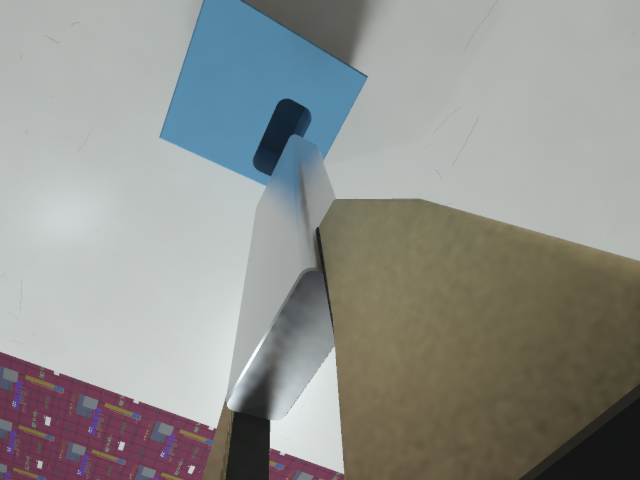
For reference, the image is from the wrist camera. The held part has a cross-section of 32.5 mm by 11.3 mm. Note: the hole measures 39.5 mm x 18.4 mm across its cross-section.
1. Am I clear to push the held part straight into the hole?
Yes. It's lined up and straight, so push it straight in.
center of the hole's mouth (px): (281, 140)
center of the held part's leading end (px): (286, 180)
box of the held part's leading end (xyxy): [254, 132, 321, 222]
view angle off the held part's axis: 18.9 deg
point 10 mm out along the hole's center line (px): (281, 145)
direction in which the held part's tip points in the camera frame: [-0.10, -0.49, 0.87]

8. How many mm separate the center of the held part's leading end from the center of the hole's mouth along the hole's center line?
Hard to tell from nearly end-on: about 53 to 73 mm. A side view would settle it.
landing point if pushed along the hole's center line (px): (285, 141)
